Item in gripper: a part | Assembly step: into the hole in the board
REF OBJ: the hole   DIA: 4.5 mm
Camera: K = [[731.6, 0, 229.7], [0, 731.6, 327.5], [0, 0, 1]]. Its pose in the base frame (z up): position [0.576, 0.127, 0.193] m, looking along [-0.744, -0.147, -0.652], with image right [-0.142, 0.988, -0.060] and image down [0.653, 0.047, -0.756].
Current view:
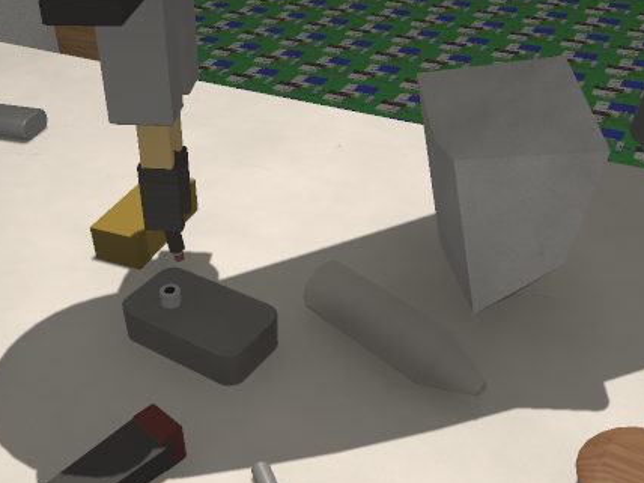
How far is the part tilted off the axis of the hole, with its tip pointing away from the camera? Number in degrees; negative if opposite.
+3
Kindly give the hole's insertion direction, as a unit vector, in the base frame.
[0.00, 0.00, -1.00]
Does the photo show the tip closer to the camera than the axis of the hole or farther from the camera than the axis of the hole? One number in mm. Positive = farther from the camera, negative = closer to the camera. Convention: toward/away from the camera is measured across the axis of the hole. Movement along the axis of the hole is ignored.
+5
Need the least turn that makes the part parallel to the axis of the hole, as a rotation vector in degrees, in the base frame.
[-5, -5, 0]
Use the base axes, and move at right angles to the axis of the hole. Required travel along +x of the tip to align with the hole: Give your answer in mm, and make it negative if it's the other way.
+6
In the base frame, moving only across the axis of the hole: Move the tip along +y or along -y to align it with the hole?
-y
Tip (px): (179, 258)
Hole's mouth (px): (169, 290)
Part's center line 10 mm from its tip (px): (174, 237)
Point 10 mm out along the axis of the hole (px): (166, 269)
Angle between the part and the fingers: 9 degrees
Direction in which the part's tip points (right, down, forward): [0.16, 0.70, 0.70]
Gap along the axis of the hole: 11 mm
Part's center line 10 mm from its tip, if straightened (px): (176, 236)
